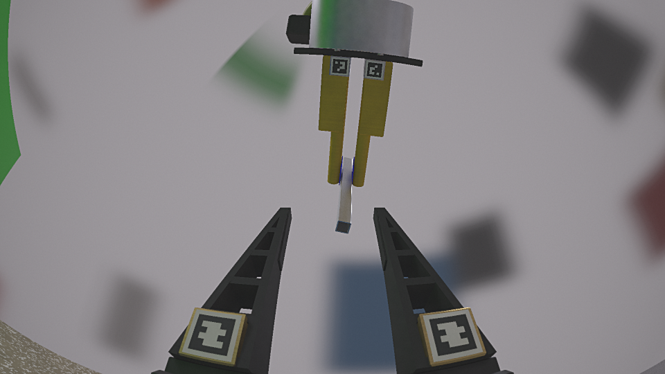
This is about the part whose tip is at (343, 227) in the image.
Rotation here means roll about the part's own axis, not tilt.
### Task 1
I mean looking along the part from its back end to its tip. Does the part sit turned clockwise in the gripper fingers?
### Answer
No
